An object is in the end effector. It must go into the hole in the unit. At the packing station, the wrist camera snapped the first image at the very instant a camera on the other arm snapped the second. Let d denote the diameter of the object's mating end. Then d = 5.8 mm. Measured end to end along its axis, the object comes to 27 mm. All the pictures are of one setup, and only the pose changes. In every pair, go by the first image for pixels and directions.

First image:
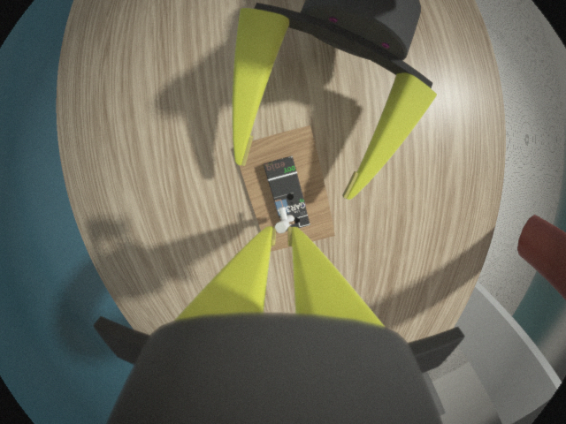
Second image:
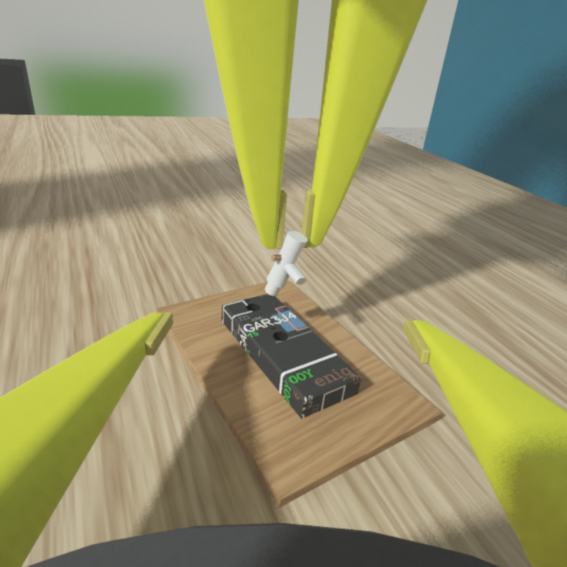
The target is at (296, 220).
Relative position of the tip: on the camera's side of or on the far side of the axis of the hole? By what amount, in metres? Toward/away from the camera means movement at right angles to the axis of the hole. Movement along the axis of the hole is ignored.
Camera's side, 0.007 m

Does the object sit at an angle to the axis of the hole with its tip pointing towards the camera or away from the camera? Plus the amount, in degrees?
Away, 9°

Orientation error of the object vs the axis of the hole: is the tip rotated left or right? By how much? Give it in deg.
Right, 15°

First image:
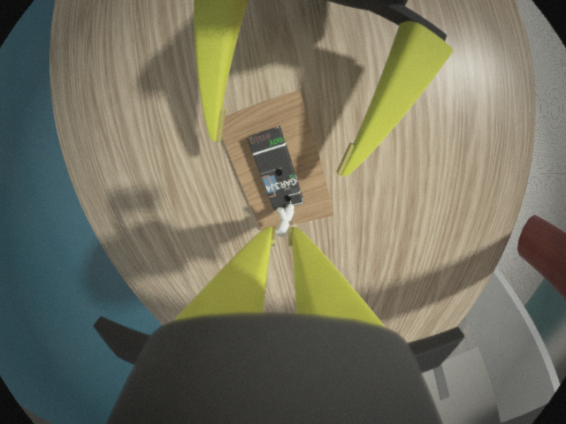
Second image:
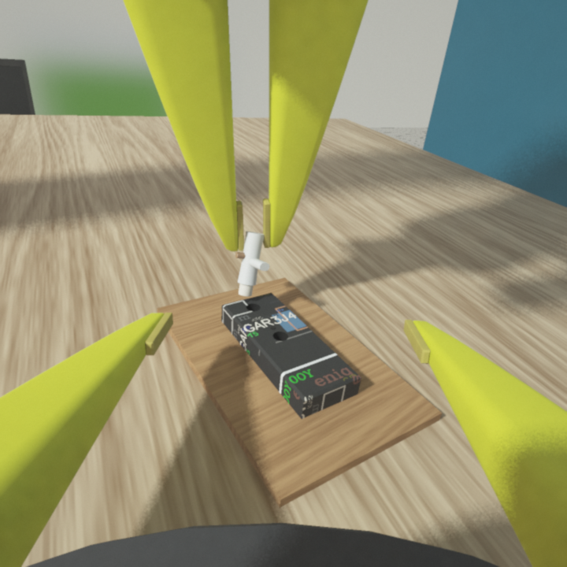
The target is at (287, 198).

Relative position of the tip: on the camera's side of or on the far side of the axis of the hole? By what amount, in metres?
Far side, 0.005 m

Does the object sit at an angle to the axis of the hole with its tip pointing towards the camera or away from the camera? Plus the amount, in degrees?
Towards, 20°

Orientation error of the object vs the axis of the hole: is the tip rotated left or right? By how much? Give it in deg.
Right, 8°

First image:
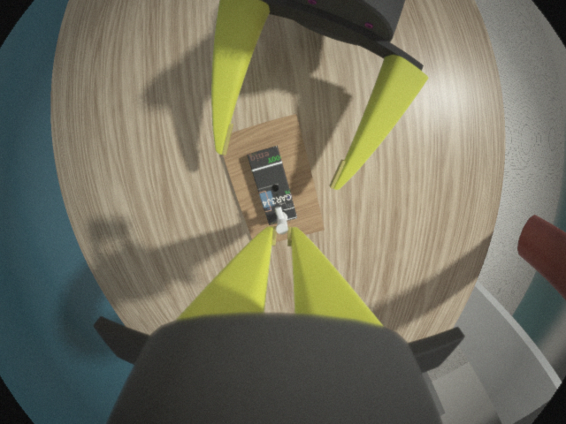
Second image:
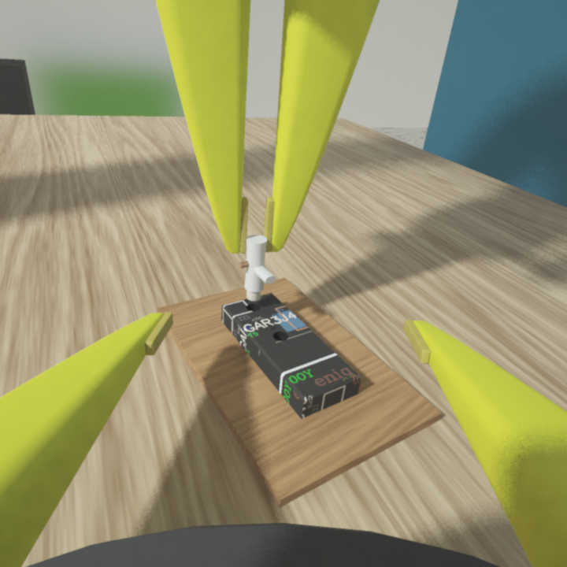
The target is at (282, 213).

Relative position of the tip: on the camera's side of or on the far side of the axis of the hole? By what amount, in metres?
0.000 m

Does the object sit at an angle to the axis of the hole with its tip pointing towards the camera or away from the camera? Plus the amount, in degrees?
0°

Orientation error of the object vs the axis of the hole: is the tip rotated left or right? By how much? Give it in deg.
0°

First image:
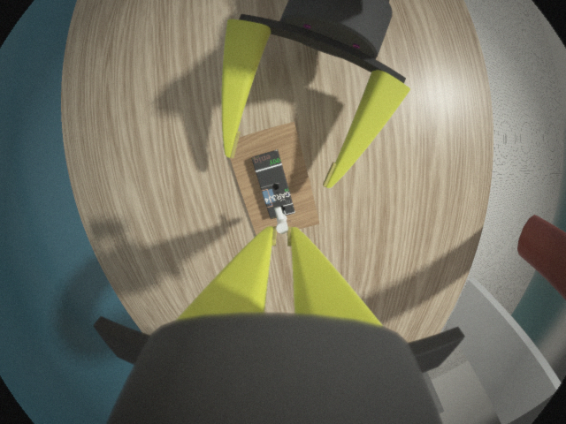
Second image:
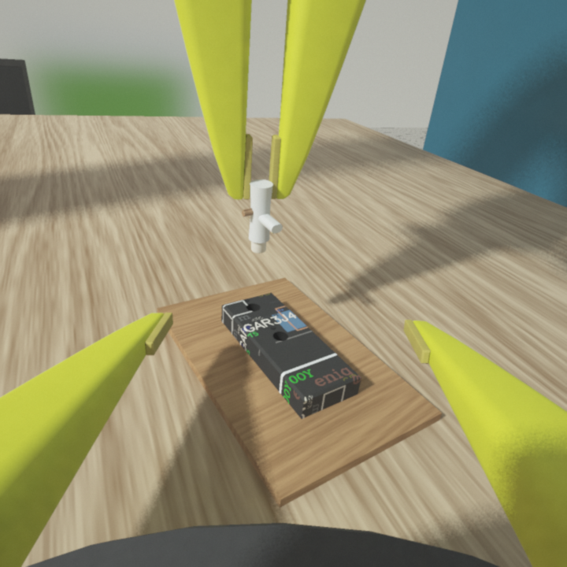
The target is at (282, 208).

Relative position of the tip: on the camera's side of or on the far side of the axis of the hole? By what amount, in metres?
Camera's side, 0.003 m

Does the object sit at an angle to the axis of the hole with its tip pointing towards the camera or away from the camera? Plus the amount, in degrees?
Away, 4°

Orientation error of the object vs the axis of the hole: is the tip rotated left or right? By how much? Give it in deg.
Left, 2°

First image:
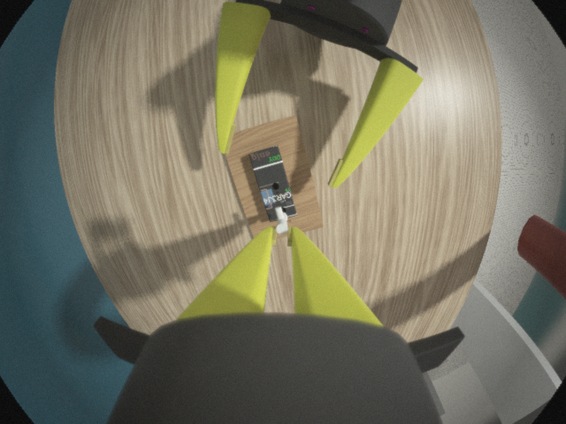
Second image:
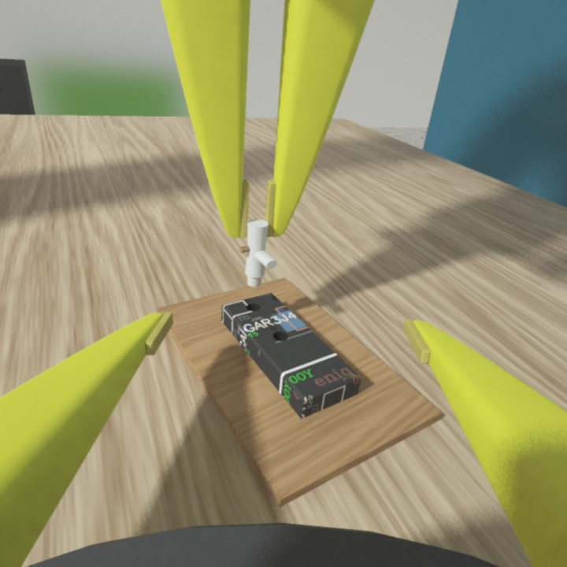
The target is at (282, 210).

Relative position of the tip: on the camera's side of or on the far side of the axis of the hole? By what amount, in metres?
0.000 m

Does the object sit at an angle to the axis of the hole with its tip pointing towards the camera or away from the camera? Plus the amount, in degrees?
0°

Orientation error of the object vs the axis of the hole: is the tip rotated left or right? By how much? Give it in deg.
0°
